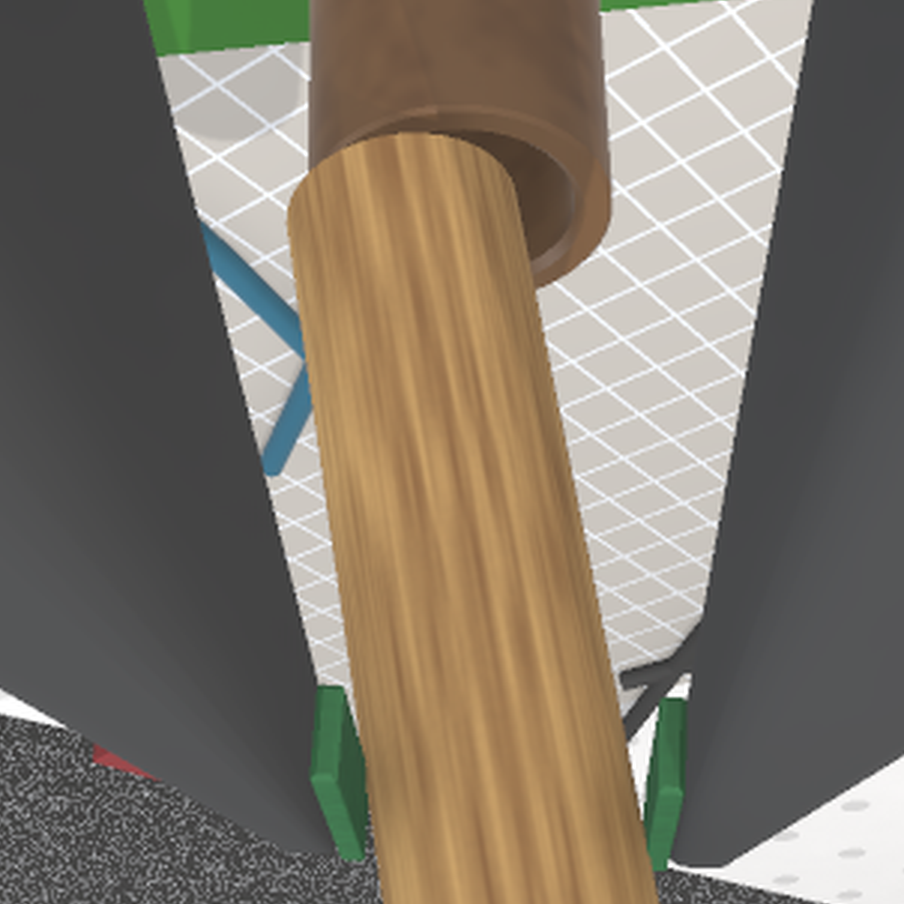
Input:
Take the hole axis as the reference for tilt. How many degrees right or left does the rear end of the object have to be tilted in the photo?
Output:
7° left.
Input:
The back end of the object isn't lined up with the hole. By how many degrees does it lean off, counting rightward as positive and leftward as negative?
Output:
+7°
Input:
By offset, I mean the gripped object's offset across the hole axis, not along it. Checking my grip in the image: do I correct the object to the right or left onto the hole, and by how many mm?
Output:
Right, 4.8 mm
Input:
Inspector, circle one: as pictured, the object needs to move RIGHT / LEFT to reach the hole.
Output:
Right
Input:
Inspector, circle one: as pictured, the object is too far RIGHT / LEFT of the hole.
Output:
Left
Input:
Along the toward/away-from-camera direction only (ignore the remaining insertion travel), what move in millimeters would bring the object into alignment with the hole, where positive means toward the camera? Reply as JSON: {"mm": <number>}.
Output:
{"mm": -4.2}
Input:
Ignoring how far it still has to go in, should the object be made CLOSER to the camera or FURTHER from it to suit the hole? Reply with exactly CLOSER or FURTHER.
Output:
FURTHER
